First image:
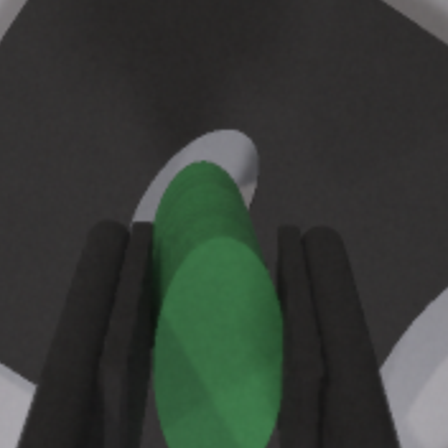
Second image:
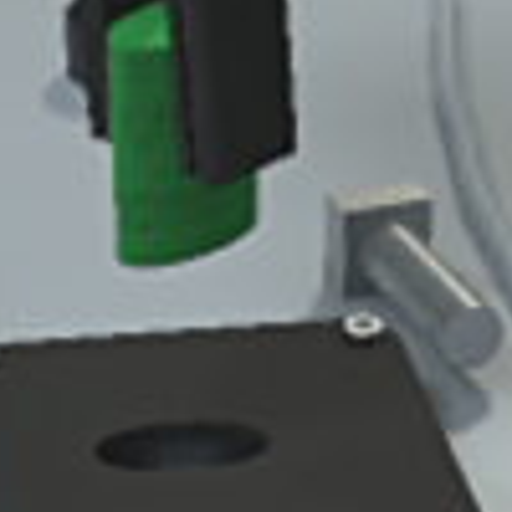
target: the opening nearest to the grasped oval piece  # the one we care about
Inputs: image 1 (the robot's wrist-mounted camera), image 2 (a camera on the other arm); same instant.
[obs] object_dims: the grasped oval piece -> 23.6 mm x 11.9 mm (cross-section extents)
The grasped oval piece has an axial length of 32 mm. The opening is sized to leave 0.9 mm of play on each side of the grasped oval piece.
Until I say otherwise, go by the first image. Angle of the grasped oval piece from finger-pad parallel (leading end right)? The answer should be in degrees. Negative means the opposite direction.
-4
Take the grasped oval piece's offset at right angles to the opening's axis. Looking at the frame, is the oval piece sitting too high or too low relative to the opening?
Too high
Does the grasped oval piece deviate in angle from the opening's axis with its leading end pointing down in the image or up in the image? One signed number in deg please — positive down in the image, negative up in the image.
-3
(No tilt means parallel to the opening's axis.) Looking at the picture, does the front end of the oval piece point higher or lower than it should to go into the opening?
higher
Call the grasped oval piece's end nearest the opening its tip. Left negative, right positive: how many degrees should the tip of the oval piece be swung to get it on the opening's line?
2°
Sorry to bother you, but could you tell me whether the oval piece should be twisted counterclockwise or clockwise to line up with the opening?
Clockwise
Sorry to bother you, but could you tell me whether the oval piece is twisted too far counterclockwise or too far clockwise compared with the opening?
Counterclockwise
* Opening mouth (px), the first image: [192, 211]
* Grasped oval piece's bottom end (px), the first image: [200, 263]
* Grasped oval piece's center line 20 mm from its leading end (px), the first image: [211, 320]
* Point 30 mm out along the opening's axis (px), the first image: [197, 265]
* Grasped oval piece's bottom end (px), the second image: [188, 235]
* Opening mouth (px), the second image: [182, 446]
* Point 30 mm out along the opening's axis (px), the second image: [182, 256]
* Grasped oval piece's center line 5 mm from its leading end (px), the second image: [188, 202]
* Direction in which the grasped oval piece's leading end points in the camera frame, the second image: [0.07, 0.77, 0.63]
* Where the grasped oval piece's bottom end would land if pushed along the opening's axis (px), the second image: [188, 444]
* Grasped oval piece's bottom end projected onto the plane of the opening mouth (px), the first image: [194, 204]
